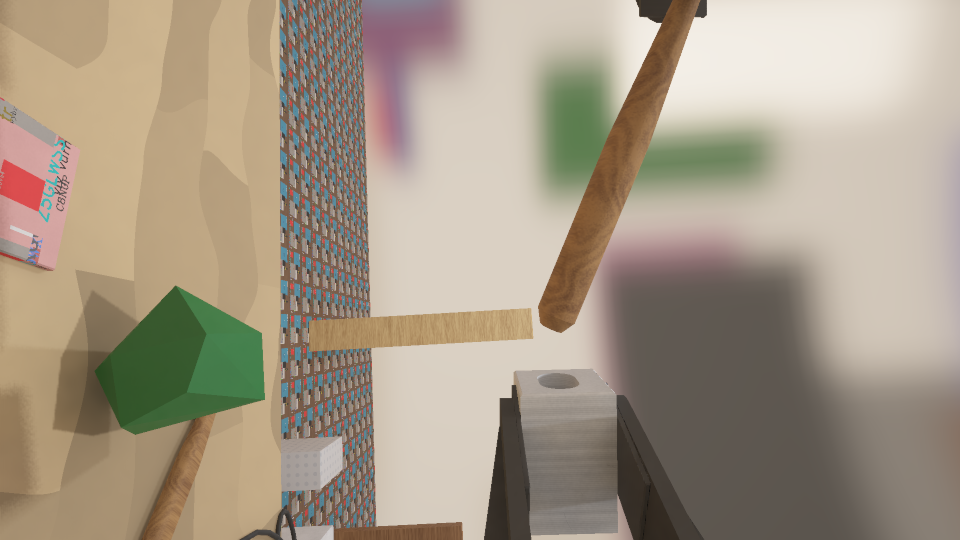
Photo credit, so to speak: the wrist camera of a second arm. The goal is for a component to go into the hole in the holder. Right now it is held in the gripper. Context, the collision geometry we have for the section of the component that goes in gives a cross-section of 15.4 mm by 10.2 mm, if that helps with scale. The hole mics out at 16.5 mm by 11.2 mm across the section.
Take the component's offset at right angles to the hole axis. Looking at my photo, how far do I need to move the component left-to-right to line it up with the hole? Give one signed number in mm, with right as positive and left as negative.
+1.8 mm
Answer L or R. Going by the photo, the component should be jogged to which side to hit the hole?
R
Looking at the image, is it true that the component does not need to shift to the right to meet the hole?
No
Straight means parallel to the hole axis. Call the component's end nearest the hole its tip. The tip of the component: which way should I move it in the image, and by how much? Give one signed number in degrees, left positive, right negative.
-23°
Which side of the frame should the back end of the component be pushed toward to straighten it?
Left
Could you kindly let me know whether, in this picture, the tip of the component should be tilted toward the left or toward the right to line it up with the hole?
The tip should be tilted toward the right.
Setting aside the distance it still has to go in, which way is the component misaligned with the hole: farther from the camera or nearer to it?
Farther
